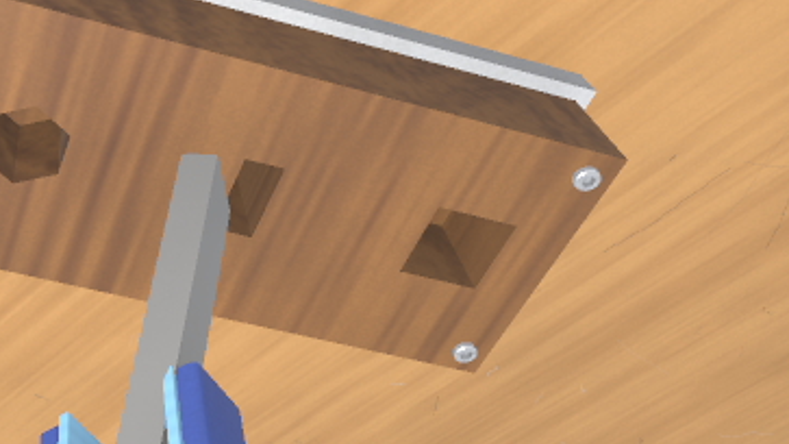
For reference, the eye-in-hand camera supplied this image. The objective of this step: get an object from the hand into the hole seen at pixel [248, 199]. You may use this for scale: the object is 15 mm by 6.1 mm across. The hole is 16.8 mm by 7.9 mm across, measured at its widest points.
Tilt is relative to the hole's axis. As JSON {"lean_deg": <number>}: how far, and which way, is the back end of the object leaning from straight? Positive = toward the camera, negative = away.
{"lean_deg": -13}
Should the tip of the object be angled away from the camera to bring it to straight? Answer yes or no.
yes
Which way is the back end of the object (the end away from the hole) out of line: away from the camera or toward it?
Away from the camera
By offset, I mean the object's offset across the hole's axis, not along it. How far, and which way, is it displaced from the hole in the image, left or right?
6 mm left
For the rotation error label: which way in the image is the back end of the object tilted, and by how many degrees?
Left, 18°
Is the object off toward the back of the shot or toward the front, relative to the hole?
Toward the front
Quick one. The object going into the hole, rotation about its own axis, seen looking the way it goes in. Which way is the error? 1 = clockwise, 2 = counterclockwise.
2
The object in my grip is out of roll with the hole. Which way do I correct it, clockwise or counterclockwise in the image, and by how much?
Clockwise, by 29°.
